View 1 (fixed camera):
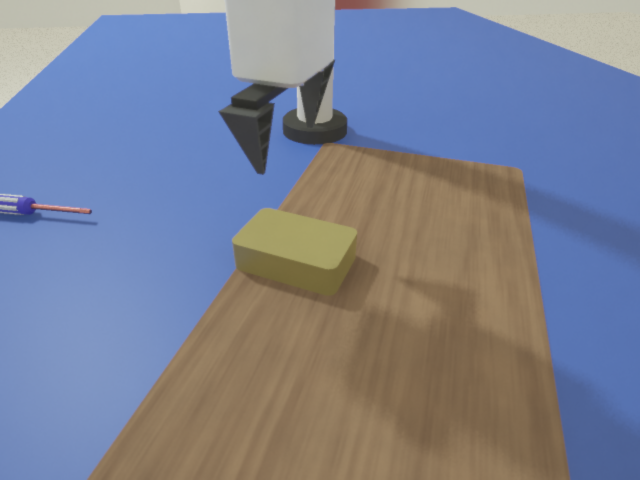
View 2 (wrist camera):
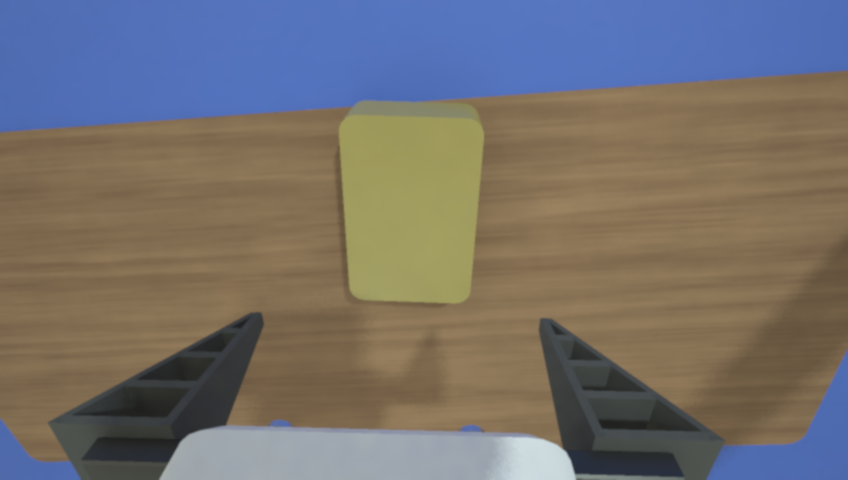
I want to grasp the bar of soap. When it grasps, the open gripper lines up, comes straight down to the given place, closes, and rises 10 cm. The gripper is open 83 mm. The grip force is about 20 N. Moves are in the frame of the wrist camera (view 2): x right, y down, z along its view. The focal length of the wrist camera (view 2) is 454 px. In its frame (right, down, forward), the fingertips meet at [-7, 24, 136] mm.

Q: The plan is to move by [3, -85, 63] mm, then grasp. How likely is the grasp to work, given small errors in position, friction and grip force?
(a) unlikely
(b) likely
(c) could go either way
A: a
